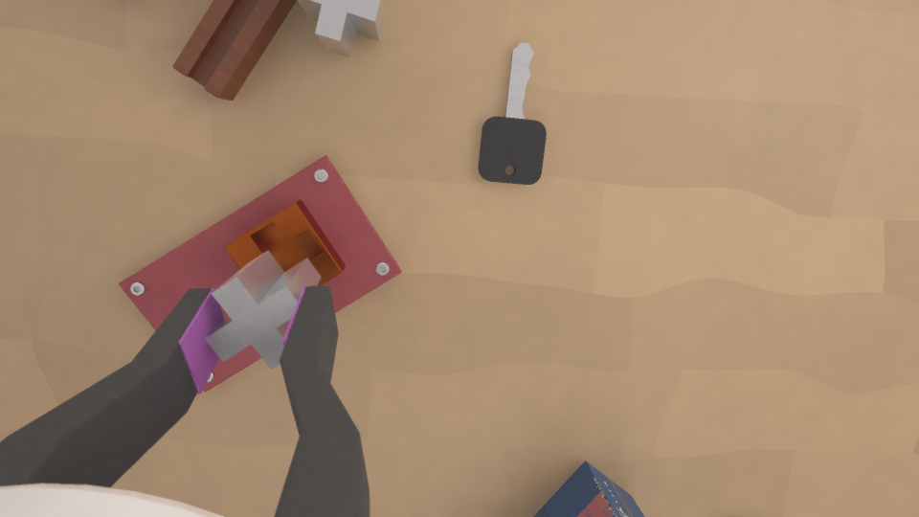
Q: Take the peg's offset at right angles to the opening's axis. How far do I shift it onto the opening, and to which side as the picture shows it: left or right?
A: 4 mm to the left

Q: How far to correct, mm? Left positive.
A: 4 mm

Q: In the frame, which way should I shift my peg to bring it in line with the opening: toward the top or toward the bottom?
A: top

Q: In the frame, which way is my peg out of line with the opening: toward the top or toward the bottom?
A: bottom

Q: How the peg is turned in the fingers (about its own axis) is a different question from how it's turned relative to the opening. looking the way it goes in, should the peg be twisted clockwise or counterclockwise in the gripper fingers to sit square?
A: clockwise

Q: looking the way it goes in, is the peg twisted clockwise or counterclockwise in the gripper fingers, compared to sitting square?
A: counterclockwise
